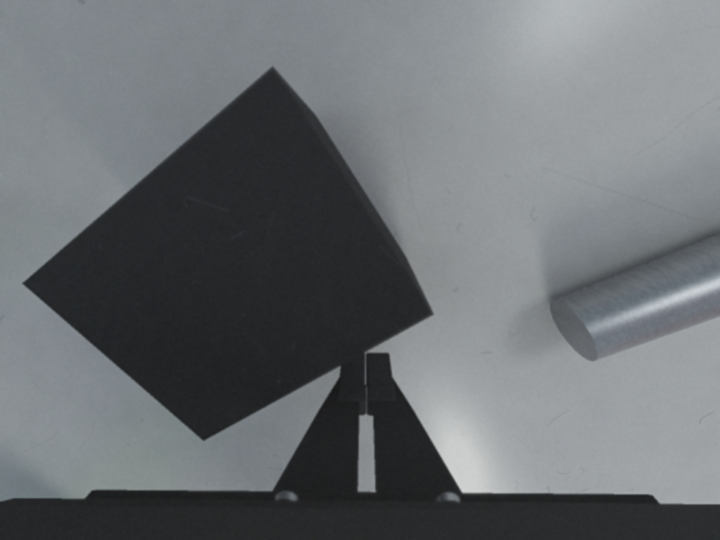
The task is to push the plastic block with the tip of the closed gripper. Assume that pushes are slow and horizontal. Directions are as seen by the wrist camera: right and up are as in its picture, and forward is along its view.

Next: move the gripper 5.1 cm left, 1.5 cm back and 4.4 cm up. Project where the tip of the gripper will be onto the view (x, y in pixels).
[240, 262]

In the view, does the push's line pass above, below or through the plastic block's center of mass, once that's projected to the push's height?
Below it

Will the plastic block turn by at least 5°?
Yes
